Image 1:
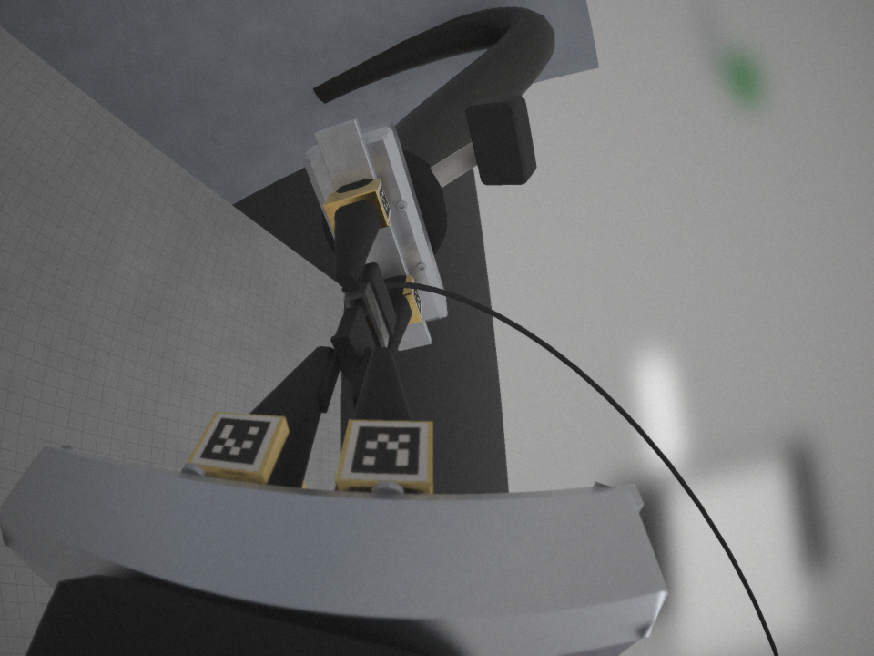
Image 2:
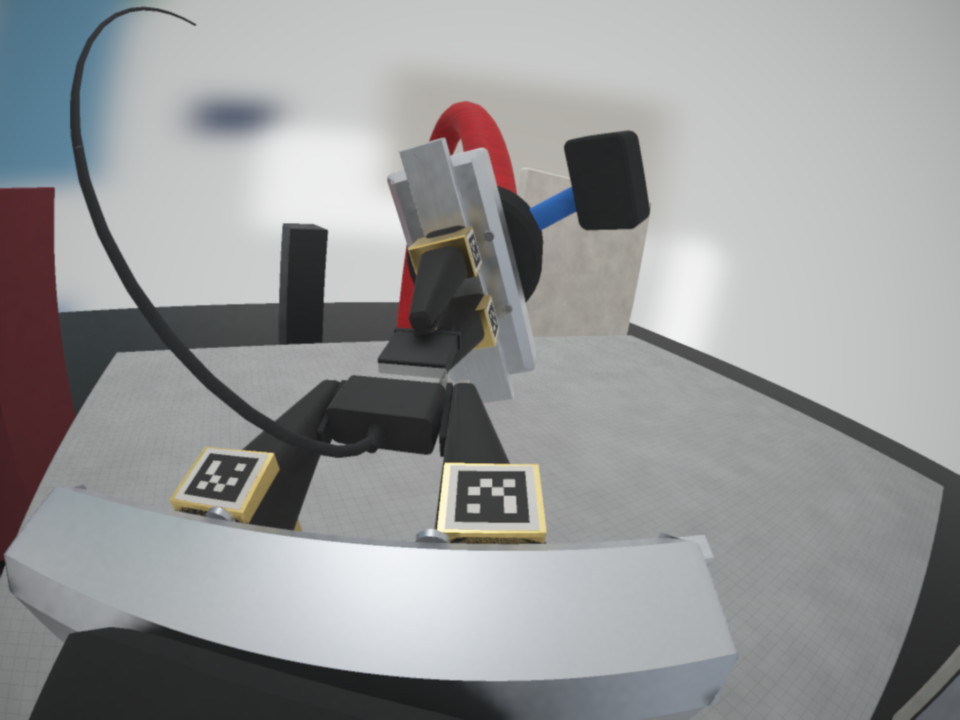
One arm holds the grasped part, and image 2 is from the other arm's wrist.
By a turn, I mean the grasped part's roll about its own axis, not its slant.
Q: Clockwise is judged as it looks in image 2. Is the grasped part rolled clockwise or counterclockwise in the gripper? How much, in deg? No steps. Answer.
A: clockwise, 15°

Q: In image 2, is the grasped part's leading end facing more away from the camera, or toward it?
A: toward

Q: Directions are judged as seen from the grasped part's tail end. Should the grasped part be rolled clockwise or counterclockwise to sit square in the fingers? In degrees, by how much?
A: clockwise, 15°

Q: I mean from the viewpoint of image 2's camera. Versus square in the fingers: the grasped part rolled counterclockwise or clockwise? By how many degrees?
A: clockwise, 15°
